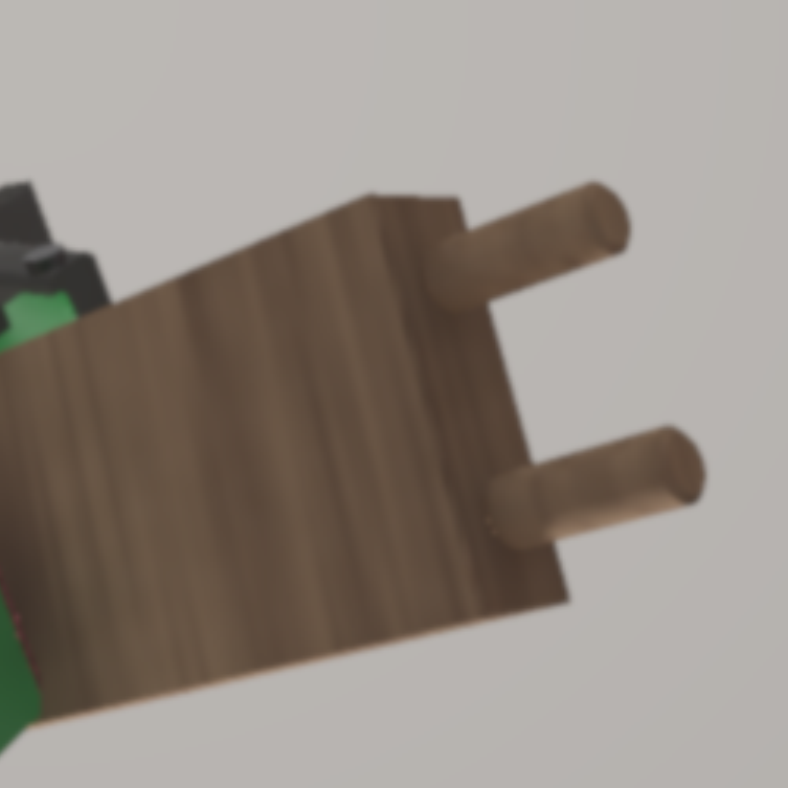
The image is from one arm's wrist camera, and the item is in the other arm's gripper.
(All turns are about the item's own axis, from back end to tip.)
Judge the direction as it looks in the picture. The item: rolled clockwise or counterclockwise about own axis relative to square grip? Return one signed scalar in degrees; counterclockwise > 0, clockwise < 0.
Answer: -25.9
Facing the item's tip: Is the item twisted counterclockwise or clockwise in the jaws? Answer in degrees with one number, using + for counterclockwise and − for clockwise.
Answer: -25.9
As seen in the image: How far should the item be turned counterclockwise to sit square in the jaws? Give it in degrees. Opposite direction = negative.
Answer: 25.9
